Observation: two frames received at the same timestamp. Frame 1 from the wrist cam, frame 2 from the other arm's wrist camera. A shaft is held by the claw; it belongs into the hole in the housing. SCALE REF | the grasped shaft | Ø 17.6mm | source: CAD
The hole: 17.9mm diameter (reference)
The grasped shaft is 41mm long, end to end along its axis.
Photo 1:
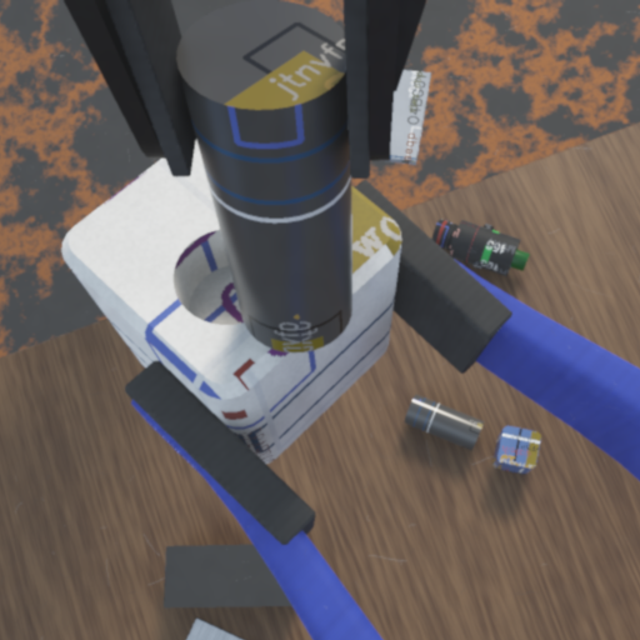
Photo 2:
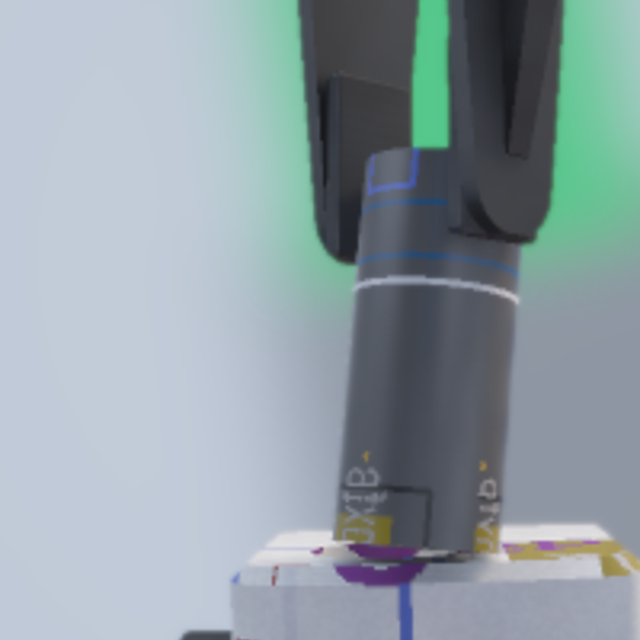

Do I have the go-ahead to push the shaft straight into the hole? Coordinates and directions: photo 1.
No. Tilt the shaft's back end 9° towards the camera, pivoting on its leading end. Shift the shaft 0.0094 m left and 0.0090 m away from the camera. Then push it straight in.
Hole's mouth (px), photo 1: (228, 275)
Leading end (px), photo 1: (297, 306)
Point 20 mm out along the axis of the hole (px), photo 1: (201, 193)
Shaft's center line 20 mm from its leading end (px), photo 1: (284, 209)
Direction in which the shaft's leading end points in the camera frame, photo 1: [-0.02, 0.43, 0.90]
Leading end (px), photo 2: (415, 548)
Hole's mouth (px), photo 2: (388, 549)
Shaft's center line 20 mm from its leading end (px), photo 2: (431, 359)
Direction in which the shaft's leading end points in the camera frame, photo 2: [-0.08, 0.97, -0.21]
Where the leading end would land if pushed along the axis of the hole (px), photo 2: (416, 561)
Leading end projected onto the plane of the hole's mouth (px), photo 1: (298, 311)

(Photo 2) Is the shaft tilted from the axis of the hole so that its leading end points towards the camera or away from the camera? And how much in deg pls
6° towards

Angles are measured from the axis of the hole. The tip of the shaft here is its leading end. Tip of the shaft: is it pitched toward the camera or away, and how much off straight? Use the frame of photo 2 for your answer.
Toward, 6°
